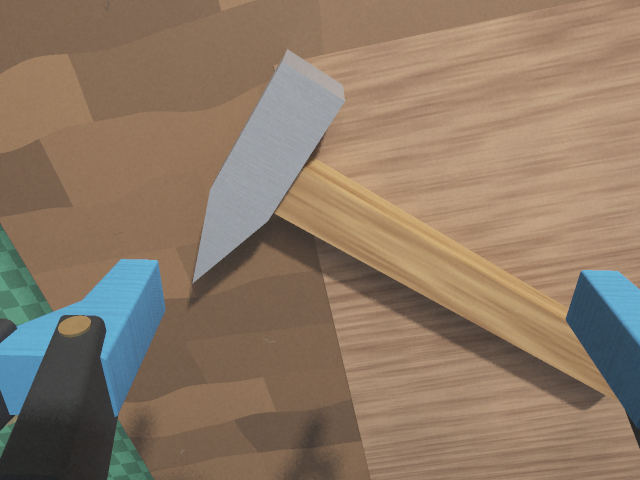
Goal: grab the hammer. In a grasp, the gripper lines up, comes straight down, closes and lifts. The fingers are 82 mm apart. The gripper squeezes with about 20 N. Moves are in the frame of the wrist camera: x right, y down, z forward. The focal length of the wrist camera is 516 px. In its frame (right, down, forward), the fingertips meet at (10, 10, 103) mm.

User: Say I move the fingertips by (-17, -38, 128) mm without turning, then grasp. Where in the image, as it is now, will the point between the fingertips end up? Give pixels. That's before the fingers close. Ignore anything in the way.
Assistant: (303, 177)

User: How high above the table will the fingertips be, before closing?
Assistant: 6 mm

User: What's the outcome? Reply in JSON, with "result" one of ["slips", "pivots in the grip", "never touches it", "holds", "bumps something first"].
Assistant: {"result": "holds"}

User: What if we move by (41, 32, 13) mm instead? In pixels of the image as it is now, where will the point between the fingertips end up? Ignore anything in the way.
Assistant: (543, 427)

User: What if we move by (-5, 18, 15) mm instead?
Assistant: (338, 362)

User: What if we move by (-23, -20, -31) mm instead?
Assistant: (222, 170)

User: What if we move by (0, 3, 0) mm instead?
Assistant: (367, 307)

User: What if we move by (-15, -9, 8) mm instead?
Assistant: (296, 246)

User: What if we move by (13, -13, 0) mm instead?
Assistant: (431, 228)

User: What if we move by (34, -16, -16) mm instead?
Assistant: (575, 207)
